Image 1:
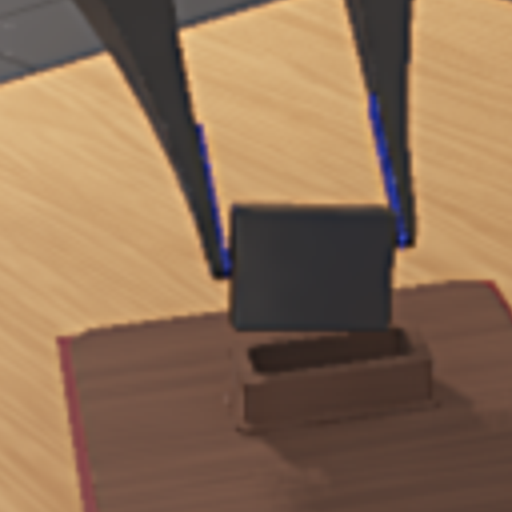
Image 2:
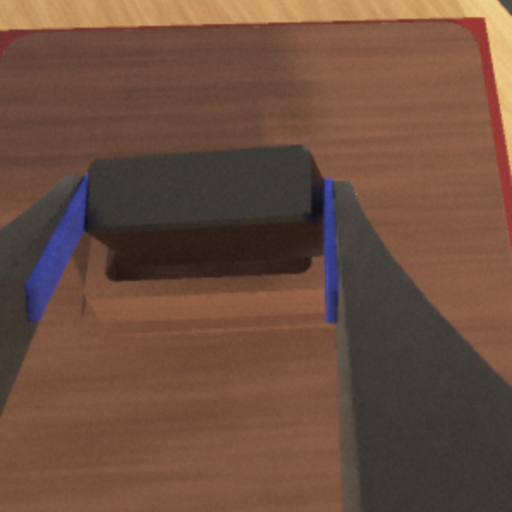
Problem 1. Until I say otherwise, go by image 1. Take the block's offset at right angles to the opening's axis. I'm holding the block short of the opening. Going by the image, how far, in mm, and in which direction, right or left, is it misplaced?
4.2 mm, left

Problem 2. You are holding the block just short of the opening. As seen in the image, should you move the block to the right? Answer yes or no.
Yes

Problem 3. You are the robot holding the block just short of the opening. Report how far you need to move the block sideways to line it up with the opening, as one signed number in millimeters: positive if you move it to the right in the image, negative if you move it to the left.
+4.2 mm

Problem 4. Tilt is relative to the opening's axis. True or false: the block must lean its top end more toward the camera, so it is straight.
True

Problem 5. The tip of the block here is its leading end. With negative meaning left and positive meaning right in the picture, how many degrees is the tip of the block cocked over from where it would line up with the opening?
-4.5°
